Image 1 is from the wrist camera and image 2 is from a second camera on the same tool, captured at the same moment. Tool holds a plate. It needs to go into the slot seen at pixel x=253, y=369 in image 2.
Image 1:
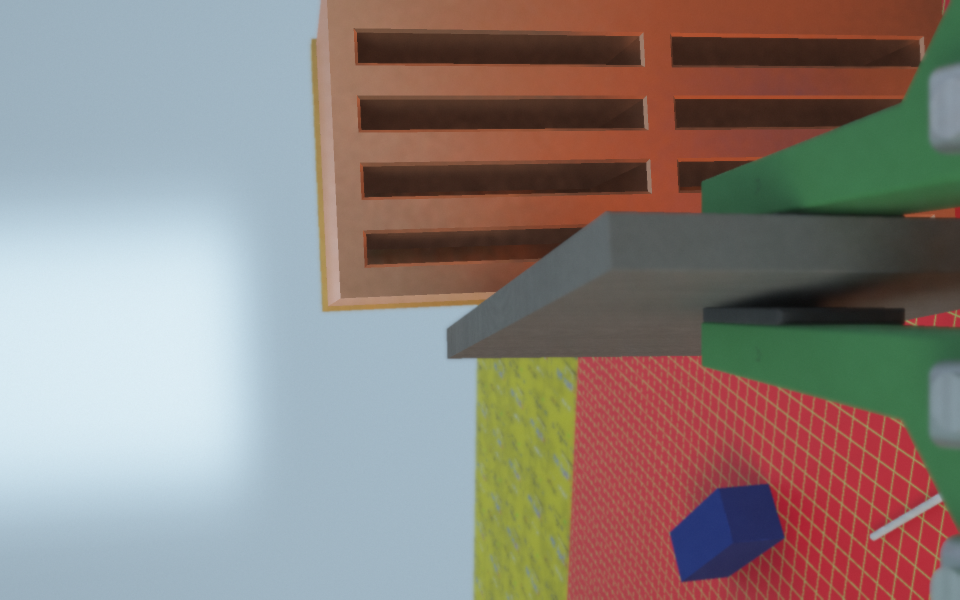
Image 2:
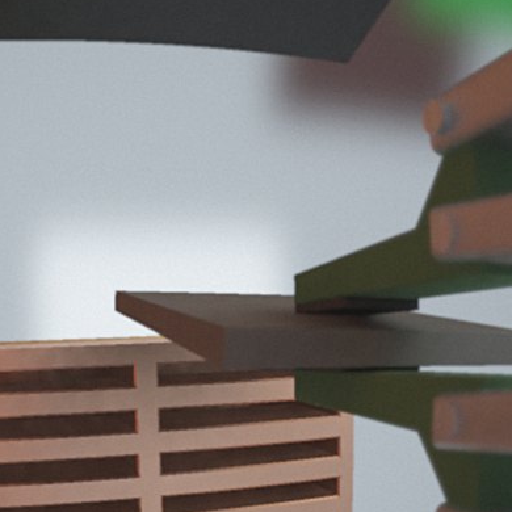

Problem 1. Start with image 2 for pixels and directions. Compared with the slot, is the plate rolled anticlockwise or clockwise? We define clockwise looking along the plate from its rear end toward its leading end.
Clockwise
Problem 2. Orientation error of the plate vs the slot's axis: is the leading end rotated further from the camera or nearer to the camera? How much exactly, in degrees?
0°
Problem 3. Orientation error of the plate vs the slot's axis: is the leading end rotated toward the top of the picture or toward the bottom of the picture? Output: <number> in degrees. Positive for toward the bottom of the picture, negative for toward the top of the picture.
-6
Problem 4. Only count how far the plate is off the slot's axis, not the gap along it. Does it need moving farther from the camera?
Yes.
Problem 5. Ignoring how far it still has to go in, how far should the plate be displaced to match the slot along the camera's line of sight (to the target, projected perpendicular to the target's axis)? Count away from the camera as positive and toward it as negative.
+15.5 mm
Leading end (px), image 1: [593, 342]
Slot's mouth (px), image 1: [513, 244]
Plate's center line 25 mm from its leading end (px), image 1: [636, 328]
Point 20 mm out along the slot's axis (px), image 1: [538, 234]
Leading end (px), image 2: [215, 302]
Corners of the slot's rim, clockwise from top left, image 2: [158, 364], [338, 355], [338, 374], [158, 385]
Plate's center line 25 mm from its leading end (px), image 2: [244, 309]
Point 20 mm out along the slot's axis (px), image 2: [277, 373]
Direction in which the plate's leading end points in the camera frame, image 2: [-0.20, -0.15, 0.97]
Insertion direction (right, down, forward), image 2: [-0.20, -0.03, 0.98]
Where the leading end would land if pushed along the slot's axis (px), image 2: [208, 303]
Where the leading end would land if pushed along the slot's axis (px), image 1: [583, 342]
